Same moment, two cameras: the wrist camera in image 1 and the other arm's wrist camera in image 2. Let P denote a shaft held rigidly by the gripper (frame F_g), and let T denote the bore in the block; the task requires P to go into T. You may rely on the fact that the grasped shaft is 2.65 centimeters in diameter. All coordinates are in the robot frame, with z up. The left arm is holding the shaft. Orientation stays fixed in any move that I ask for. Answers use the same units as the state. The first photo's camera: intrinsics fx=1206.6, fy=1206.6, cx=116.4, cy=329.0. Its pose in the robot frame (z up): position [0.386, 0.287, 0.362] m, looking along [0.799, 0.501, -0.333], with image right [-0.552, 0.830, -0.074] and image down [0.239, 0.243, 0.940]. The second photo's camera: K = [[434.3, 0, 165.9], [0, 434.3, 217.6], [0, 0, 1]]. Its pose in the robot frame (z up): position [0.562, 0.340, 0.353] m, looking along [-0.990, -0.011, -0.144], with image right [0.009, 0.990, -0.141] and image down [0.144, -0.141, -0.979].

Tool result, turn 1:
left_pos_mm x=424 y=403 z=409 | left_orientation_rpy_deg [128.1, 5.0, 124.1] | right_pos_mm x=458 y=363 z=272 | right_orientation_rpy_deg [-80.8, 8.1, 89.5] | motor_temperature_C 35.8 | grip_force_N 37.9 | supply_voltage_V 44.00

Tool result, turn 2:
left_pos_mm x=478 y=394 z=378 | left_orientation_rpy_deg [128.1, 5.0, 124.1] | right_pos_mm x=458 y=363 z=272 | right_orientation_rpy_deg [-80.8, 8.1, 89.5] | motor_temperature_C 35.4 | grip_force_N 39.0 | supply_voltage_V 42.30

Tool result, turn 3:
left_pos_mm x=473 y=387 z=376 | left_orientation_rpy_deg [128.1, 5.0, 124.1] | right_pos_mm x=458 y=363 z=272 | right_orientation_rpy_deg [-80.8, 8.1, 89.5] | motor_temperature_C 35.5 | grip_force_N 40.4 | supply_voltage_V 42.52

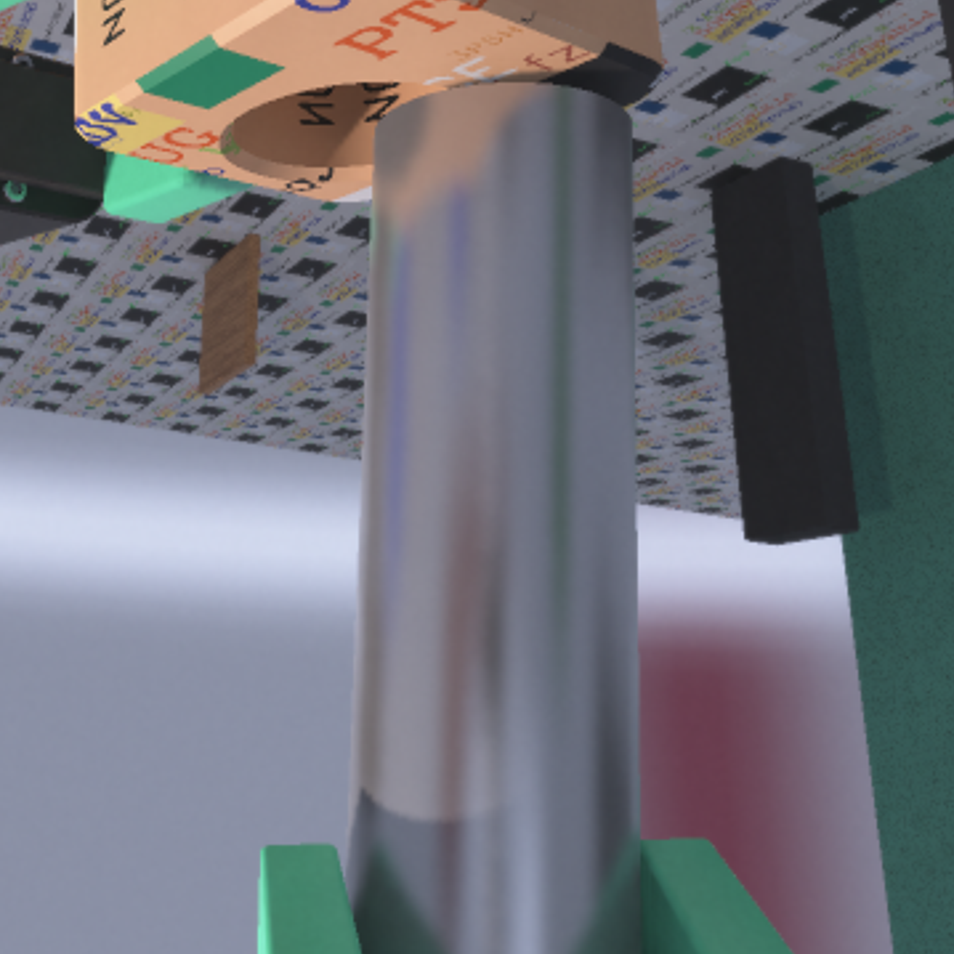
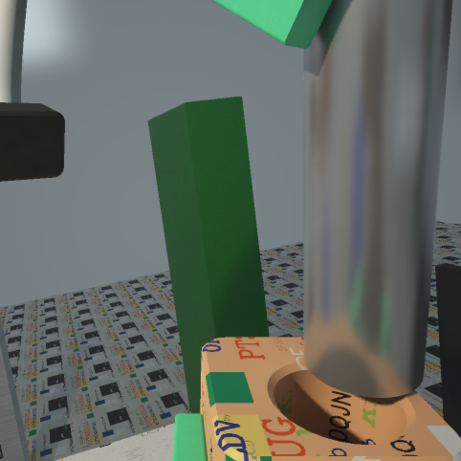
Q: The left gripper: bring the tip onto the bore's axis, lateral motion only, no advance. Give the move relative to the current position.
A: x=12 y=-10 z=1
